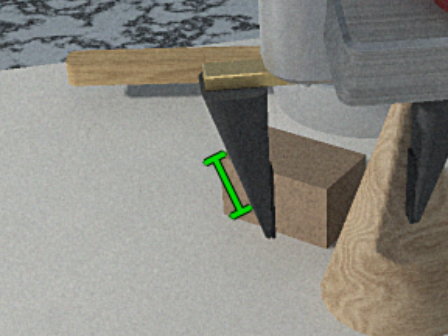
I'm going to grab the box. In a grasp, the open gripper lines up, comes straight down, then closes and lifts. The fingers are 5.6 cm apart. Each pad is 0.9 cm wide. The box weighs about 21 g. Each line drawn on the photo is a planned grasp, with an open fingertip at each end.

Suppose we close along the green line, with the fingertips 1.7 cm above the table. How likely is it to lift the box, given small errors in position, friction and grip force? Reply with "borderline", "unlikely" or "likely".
unlikely
